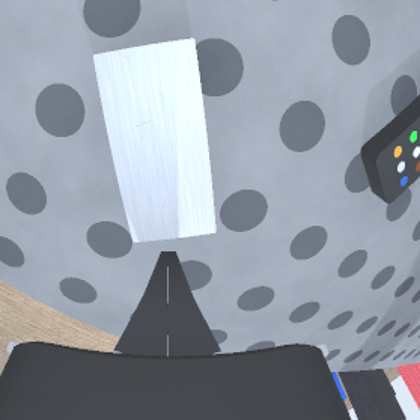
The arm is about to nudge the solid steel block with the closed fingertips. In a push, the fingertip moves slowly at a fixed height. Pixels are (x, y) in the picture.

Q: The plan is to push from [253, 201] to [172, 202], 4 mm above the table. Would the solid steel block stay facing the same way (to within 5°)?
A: No.
